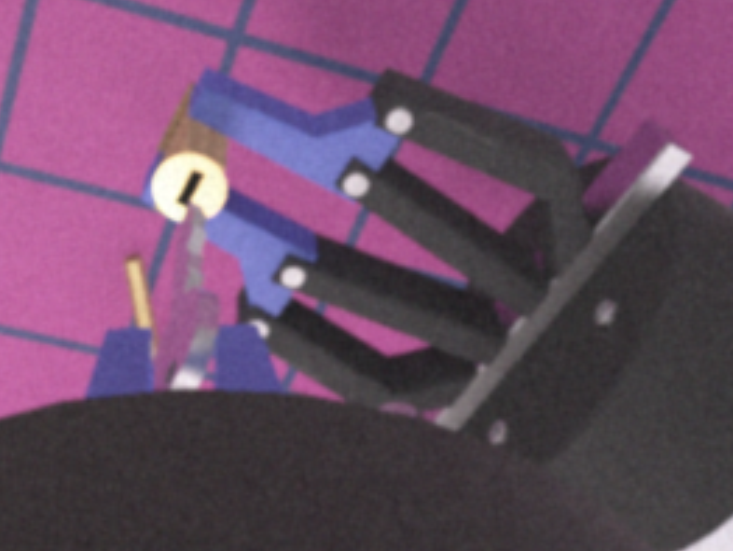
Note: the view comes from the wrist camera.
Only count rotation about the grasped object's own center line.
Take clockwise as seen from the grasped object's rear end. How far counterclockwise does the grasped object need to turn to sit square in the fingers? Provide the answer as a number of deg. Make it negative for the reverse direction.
26
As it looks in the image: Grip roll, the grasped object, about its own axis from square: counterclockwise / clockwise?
clockwise
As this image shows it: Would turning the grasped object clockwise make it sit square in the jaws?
no
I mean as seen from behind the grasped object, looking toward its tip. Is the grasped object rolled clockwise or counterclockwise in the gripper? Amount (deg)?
26 degrees clockwise
